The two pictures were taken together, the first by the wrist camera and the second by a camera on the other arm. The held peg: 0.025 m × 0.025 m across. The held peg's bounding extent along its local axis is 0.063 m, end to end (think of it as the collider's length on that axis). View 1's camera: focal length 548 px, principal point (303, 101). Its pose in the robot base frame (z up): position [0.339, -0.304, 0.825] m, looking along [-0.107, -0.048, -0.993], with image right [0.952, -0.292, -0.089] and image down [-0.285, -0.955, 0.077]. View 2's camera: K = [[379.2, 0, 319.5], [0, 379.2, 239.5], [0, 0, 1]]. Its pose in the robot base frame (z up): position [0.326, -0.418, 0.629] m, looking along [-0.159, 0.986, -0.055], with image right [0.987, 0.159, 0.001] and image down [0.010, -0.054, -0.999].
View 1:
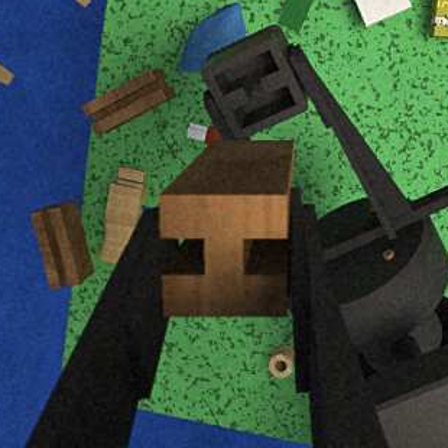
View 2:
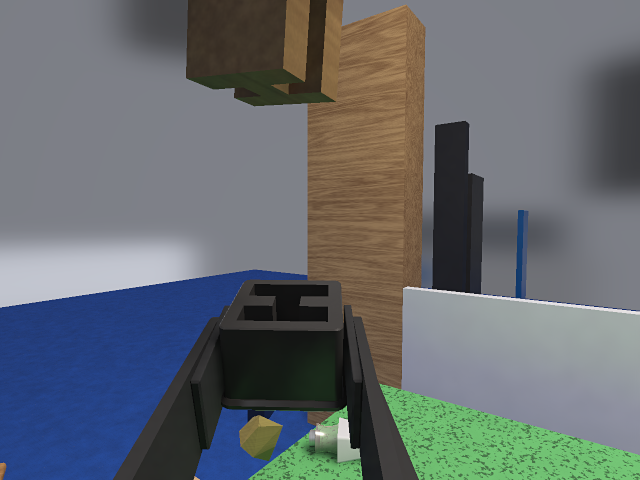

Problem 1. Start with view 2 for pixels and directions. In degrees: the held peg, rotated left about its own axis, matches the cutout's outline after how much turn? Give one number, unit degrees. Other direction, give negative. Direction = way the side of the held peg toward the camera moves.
-25
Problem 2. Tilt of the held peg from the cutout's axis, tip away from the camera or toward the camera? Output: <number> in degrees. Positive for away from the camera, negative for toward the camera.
-10
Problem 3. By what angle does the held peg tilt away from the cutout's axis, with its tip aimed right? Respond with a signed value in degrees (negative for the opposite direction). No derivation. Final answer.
-5
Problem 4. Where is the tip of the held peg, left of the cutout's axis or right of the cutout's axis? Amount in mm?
Left, 3.7 mm
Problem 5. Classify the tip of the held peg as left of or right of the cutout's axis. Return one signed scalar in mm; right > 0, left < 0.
-3.7
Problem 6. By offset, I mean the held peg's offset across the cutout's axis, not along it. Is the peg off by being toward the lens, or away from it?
Toward the lens, 12.2 mm.
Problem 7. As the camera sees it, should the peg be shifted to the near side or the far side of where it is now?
the far side
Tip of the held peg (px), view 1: (253, 179)
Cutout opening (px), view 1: (255, 90)
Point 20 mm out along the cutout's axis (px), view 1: (251, 104)
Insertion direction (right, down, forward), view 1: [-0.01, -0.29, 0.96]
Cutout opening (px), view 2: (287, 300)
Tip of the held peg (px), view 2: (266, 90)
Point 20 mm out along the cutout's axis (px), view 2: (285, 239)
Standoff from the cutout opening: 59.9 mm
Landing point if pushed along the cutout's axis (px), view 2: (275, 320)
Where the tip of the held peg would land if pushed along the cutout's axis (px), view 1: (264, 118)
